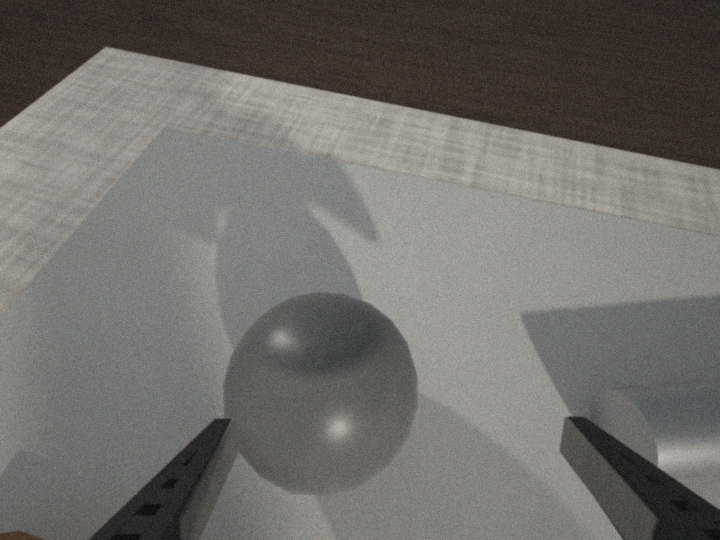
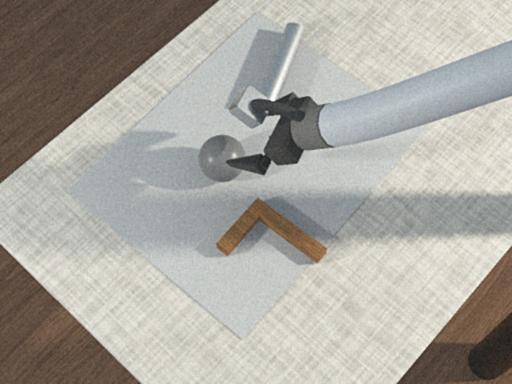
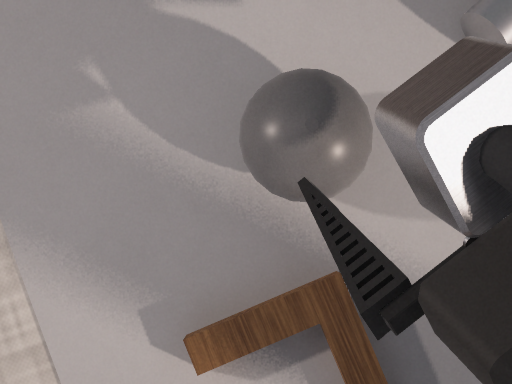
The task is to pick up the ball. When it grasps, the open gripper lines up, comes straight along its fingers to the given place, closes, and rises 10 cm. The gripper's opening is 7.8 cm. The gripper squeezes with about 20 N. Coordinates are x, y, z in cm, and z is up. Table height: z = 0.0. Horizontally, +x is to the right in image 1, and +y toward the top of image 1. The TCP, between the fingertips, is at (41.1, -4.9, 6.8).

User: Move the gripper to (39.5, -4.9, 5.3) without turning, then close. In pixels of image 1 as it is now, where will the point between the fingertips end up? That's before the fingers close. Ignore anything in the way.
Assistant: (337, 443)

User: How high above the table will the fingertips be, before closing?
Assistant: 5.3 cm

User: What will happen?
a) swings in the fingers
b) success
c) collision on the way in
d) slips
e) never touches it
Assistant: d

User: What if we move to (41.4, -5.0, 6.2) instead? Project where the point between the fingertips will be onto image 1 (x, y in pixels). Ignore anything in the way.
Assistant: (407, 445)

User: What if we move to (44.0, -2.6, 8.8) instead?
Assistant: (530, 313)
